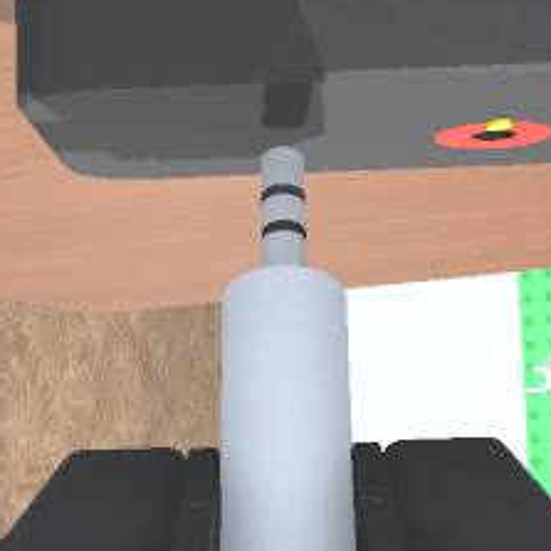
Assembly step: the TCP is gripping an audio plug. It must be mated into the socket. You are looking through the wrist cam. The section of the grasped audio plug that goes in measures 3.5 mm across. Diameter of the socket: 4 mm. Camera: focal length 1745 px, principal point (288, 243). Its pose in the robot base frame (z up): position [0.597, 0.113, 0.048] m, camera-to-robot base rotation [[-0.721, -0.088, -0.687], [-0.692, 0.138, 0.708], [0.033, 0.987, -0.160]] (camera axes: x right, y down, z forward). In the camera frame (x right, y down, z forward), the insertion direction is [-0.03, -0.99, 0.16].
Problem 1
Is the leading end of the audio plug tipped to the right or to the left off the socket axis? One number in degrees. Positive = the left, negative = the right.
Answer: 1
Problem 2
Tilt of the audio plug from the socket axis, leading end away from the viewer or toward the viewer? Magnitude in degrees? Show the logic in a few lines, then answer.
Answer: If it were straight, the audio plug would be seen about 78° from end-on
It's seen about 53° from end-on
Its rear end leans 78 - 53 = 25° toward the viewer, so its leading end points away from the viewer
Answer: 25° away
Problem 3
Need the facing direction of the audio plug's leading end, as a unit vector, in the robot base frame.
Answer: [-0.30, 0.29, -0.91]
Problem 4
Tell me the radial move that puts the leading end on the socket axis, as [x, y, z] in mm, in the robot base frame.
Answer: [-14.8, -10.3, 0.0]
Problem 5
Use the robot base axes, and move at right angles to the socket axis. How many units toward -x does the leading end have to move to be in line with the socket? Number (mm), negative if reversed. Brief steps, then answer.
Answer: Move to the right ≈ 17.5 mm, along [-0.67, -0.74, 0.00]
Move away from the viewer ≈ 4.0 mm, along [-0.74, 0.67, 0.00]
x: 17.5 × -0.67 + 4.0 × -0.74 = -14.7 mm
Answer: 14.7
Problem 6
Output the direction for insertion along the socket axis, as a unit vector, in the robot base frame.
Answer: [0.00, 0.00, -1.00]
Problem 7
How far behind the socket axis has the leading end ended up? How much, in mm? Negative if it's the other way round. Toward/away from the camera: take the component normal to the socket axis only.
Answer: -4.0
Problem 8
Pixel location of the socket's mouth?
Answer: (493, 135)
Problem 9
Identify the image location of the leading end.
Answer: (282, 154)
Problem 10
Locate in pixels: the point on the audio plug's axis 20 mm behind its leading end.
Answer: (285, 366)
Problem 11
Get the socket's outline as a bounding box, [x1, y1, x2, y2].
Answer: [470, 129, 517, 140]
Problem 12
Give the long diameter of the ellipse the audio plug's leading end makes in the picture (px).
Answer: 30
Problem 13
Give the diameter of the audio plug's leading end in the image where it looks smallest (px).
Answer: 18
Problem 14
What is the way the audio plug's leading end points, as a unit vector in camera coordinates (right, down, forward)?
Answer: [-0.01, -0.83, 0.56]
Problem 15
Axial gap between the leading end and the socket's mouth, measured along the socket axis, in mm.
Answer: 1.7 mm
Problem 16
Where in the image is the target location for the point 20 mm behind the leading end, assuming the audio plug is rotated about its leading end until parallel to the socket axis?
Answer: (290, 398)
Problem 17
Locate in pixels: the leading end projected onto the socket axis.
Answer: (494, 154)
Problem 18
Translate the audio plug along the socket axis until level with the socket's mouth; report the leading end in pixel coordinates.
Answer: (281, 134)
